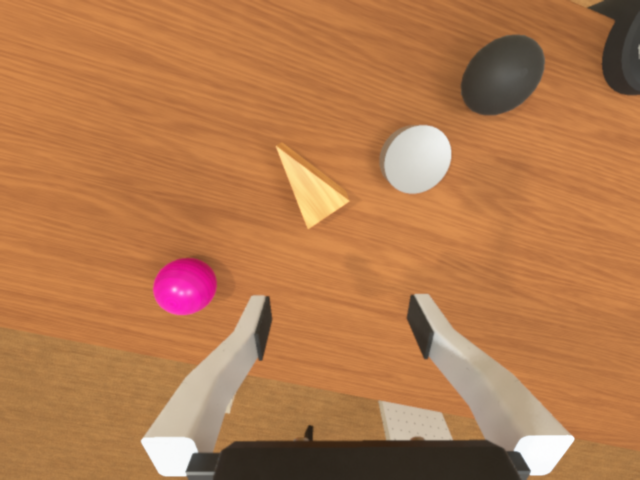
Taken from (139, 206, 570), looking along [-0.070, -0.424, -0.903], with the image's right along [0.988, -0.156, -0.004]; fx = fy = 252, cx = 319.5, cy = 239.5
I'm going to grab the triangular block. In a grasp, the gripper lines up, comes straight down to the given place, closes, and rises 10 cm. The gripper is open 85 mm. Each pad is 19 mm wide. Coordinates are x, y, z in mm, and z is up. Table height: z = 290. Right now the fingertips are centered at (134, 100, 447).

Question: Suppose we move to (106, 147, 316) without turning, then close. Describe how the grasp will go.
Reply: A finger hits the triangular block on the way in.

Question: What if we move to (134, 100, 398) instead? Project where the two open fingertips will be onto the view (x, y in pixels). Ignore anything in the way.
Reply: (282, 267) and (389, 265)

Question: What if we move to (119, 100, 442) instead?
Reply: (249, 305) and (381, 304)

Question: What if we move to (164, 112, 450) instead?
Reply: (315, 289) and (461, 288)

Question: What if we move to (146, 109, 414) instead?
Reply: (292, 266) and (410, 264)

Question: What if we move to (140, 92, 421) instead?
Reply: (288, 292) and (405, 290)

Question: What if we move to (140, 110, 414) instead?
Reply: (284, 266) and (402, 265)

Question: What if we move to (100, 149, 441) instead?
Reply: (195, 242) and (344, 240)

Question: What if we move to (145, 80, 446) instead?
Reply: (295, 330) and (425, 328)
